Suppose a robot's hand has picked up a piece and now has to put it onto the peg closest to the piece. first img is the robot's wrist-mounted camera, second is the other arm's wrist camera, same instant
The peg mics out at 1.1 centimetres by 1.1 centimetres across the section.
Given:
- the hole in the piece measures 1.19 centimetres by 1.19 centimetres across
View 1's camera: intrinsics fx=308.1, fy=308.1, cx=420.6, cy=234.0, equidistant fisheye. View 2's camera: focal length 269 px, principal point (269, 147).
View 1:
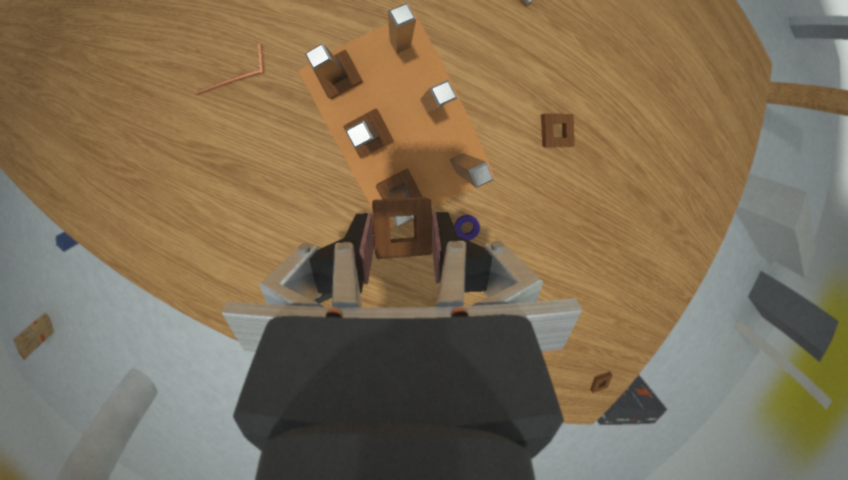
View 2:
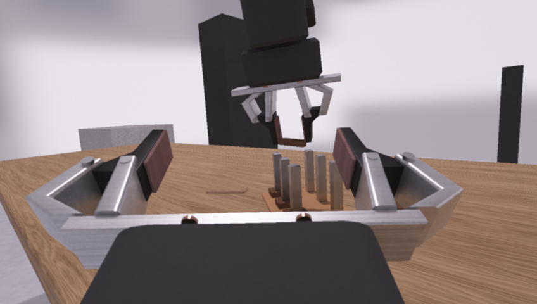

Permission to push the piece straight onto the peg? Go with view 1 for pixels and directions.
No. Swing the piece's back end 7° left and 5° to the far side, pivoting on its leading end. Roll it 26° counterclockwise, as seen from its back end. Shift the piece 0.6 mm right and 0.7 mm to the far side. Then push it straight on.
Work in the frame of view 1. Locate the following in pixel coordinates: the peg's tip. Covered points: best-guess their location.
(401, 215)
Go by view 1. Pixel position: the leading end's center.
(401, 225)
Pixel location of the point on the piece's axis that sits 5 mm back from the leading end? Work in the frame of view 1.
(402, 228)
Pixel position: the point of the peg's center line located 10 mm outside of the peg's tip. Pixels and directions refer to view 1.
(402, 220)
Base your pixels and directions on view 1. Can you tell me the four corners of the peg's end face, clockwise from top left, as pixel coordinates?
(390, 211), (405, 204), (412, 218), (398, 225)
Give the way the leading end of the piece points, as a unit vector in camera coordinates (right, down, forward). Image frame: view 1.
[-0.20, -0.24, 0.95]
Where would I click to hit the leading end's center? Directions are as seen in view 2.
(292, 145)
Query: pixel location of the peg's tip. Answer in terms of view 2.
(294, 164)
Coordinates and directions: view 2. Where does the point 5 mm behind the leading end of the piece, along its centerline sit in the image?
(293, 141)
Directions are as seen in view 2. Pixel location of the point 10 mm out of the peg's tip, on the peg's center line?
(293, 155)
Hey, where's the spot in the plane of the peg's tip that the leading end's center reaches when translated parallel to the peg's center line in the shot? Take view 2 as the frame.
(293, 164)
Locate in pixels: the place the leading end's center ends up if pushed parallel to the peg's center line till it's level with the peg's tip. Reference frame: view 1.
(400, 213)
